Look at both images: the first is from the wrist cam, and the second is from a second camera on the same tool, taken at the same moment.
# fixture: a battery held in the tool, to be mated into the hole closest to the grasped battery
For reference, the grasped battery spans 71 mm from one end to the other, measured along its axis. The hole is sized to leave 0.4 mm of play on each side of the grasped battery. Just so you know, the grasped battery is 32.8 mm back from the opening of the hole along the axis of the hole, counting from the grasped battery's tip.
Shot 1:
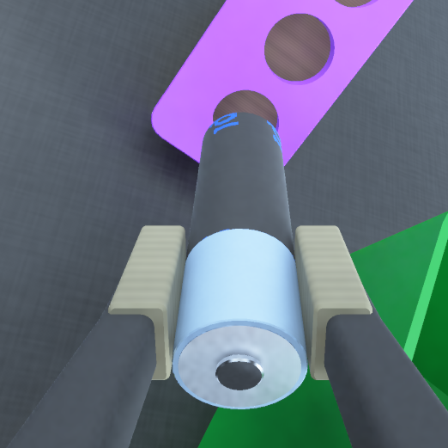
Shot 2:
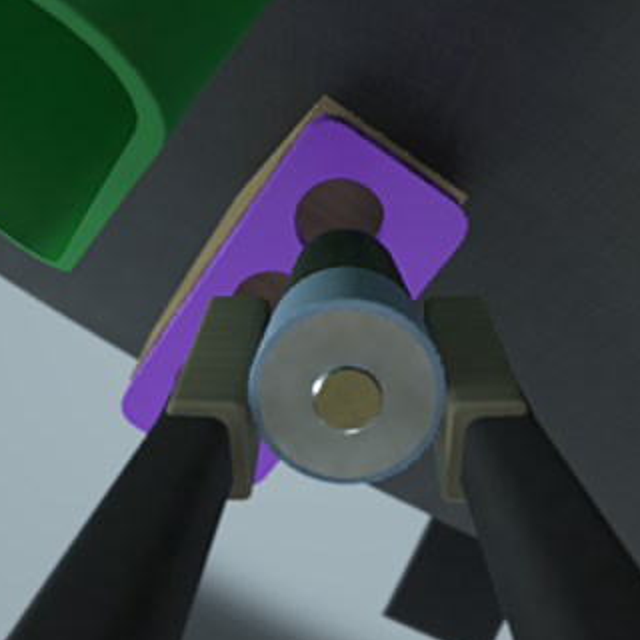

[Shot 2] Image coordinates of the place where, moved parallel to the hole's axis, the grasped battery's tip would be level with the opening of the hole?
x=345, y=227

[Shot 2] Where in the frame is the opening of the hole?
x=339, y=222

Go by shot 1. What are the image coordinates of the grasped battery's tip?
x=241, y=147

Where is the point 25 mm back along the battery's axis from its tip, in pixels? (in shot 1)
x=241, y=201

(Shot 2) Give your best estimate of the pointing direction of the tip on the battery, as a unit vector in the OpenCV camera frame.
[-0.01, -0.10, 0.99]

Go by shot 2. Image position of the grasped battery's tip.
x=345, y=281

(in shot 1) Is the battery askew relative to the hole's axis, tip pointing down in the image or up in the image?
Up

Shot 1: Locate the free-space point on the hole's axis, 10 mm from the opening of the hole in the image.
x=245, y=131

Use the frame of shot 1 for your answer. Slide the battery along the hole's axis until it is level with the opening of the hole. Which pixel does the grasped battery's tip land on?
x=241, y=120

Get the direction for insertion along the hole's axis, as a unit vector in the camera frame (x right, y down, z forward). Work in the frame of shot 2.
[0.00, -0.33, 0.95]

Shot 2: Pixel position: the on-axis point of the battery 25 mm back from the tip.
x=345, y=308

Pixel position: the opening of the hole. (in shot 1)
x=245, y=123
